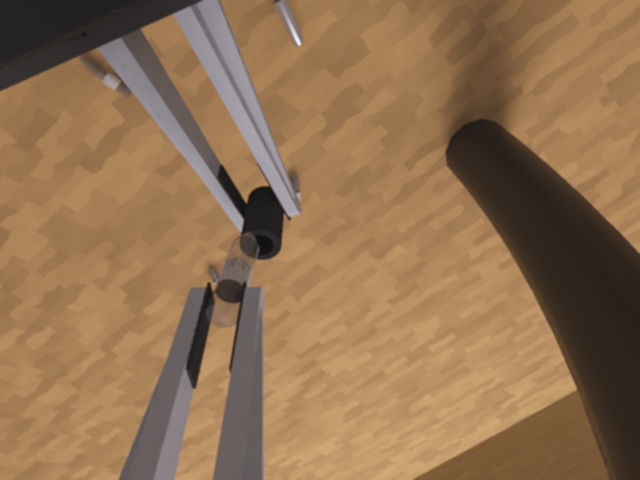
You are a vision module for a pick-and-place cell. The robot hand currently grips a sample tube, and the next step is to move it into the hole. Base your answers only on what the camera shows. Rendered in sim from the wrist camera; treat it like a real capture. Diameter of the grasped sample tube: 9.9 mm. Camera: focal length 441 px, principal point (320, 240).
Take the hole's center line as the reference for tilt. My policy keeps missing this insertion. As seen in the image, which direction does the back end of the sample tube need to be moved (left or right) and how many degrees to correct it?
Right, 5 degrees

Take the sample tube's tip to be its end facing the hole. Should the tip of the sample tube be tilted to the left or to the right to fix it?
The tip should be tilted to the left.

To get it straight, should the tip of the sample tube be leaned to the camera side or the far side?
Lean it 6° to the camera side.

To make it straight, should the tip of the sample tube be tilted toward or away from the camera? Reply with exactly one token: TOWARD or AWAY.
TOWARD

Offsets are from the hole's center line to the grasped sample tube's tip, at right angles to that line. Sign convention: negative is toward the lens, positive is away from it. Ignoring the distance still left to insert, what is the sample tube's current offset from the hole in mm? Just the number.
-5.2

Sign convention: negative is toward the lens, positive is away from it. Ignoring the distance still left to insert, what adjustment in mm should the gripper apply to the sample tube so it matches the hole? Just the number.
5.2

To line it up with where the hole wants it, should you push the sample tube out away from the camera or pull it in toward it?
Push out

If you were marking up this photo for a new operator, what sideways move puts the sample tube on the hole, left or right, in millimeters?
Right, 4.5 mm

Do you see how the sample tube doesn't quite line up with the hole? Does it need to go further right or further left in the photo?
It needs to go further right.

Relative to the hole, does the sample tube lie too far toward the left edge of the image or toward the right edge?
It lies too far toward the left edge.
